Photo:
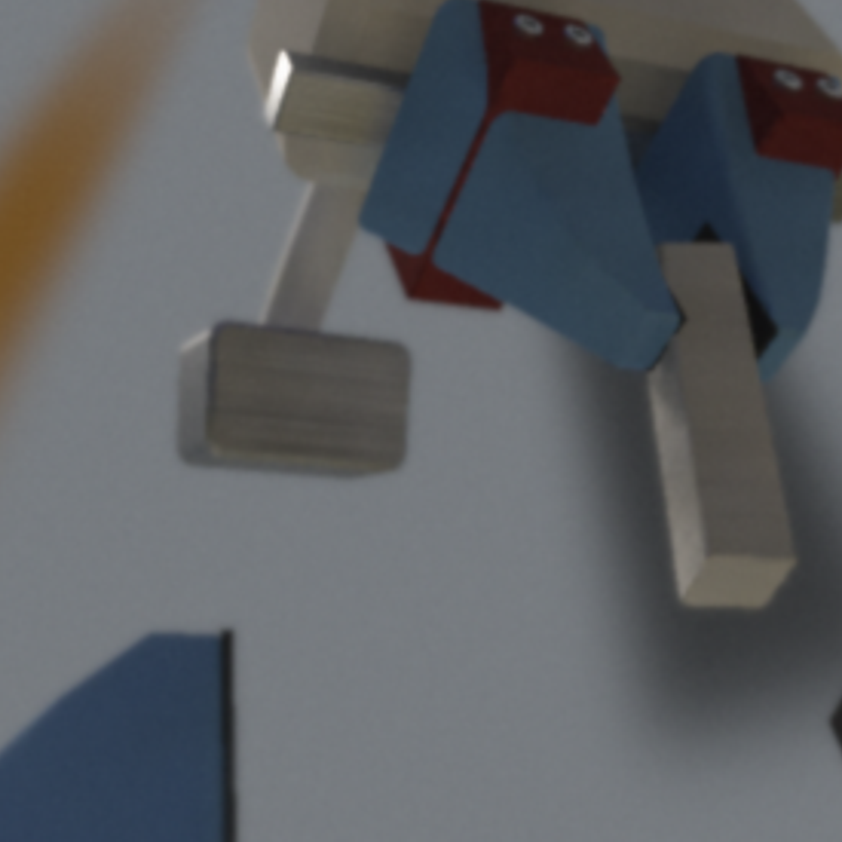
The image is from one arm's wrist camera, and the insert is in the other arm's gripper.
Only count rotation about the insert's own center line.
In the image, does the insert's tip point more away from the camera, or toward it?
toward
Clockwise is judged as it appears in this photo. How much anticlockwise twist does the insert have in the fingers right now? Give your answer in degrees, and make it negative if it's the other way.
18
